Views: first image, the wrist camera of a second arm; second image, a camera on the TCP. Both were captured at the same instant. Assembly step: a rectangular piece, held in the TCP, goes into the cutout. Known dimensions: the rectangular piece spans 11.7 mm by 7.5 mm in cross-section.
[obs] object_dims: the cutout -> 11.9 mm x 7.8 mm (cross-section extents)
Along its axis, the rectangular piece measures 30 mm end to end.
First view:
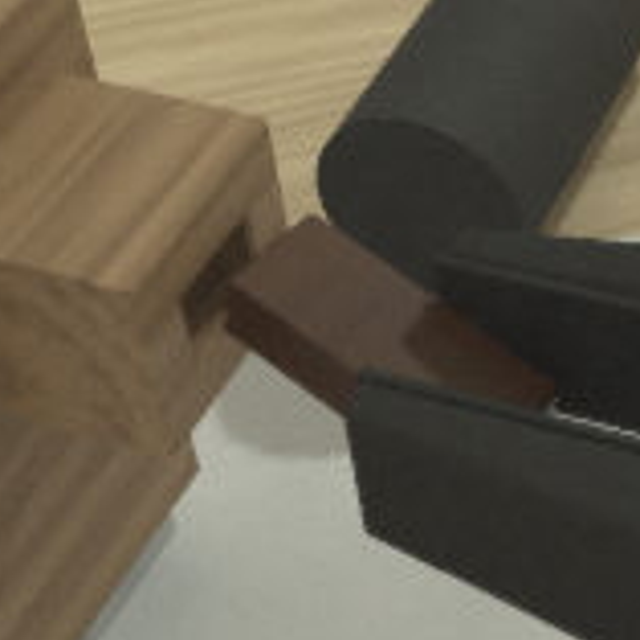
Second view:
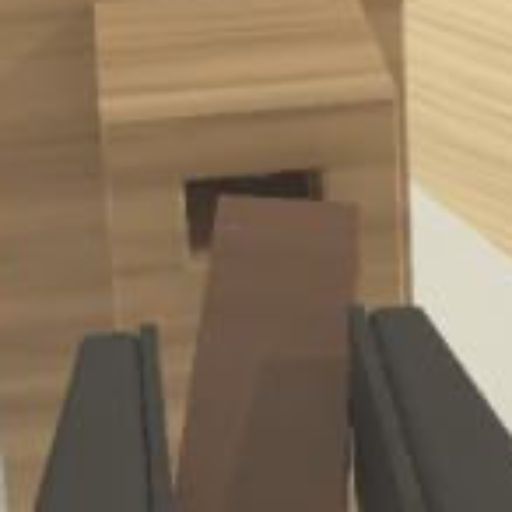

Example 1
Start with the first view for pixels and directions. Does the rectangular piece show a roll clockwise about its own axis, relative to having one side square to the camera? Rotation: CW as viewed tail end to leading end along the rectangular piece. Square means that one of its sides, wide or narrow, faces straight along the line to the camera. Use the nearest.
Yes

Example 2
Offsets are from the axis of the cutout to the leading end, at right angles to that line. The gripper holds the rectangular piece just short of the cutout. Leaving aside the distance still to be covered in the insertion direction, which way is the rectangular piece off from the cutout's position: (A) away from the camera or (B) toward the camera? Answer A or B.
A

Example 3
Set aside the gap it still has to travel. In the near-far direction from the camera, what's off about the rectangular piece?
It's too far from the camera.

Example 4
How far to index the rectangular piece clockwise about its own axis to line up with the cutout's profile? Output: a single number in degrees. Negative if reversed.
0.0

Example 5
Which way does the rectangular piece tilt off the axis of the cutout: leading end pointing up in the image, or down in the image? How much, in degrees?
20.5° up

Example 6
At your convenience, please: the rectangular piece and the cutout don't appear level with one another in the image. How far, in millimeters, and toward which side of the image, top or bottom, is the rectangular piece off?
Toward the top, 2.7 mm

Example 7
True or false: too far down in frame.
False

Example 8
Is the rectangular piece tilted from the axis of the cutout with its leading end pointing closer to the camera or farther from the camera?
Closer

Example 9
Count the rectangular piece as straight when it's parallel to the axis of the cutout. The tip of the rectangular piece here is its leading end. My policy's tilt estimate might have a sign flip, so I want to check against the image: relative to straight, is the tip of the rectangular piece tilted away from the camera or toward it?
The tip is tilted toward the camera.

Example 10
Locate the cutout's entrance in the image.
(222, 287)

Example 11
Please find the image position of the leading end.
(265, 268)

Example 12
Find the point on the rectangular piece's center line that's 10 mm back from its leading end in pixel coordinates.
(346, 327)

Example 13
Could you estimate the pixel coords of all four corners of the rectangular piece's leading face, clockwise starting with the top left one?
(229, 278), (305, 215), (299, 259), (225, 322)

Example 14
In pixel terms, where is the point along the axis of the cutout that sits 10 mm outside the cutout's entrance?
(316, 311)

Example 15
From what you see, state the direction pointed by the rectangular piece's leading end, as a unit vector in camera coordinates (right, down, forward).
[-0.80, -0.54, 0.25]

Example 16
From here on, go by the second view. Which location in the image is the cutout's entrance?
(255, 219)

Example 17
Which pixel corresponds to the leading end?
(290, 226)

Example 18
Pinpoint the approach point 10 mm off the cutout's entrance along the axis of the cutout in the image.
(270, 289)

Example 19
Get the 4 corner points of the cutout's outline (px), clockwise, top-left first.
(184, 184), (322, 172), (325, 253), (190, 265)

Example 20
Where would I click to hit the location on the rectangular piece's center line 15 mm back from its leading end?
(274, 382)

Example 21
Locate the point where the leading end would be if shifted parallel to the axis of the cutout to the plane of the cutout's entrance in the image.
(284, 204)

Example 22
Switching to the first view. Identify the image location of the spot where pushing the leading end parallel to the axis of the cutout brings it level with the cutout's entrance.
(233, 260)
